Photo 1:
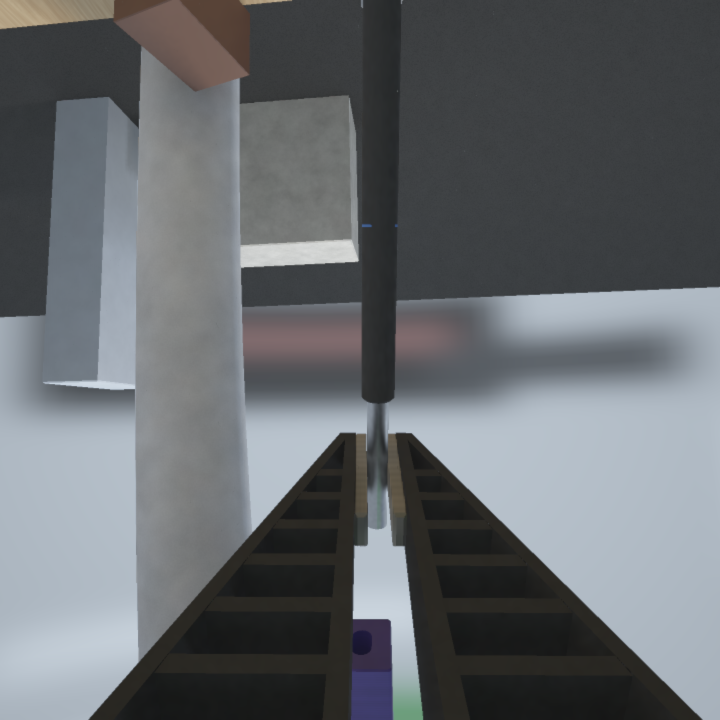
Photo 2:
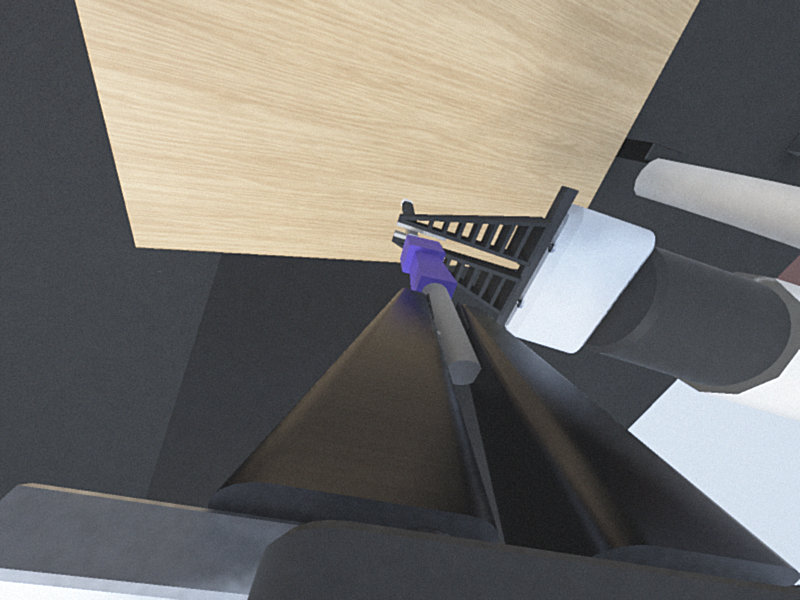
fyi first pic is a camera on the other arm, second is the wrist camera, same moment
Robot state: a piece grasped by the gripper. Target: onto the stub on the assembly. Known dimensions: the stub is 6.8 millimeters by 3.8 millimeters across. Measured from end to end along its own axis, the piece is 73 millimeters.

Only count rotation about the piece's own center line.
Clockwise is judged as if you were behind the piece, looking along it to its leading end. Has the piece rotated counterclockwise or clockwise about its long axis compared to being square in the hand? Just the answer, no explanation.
counterclockwise

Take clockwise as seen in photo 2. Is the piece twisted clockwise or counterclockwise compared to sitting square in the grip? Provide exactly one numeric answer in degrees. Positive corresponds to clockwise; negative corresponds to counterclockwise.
-2

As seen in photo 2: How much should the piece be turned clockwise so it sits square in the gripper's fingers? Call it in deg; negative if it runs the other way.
2
